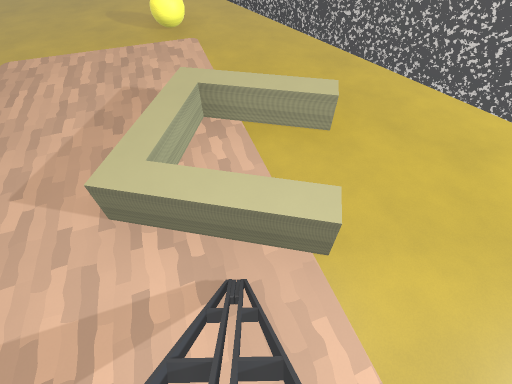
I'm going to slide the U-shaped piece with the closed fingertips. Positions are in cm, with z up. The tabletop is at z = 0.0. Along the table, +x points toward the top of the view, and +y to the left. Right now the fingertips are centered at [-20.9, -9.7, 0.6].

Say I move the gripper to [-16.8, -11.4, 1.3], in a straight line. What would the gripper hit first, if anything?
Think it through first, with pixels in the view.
Path of the gripper's tip: [236, 282] to [267, 213]
Height above the table: 0.6 cm to 1.3 cm
After 2.8 cm, a finger hits the U-shaped piece at [265, 233].
Answer: The U-shaped piece
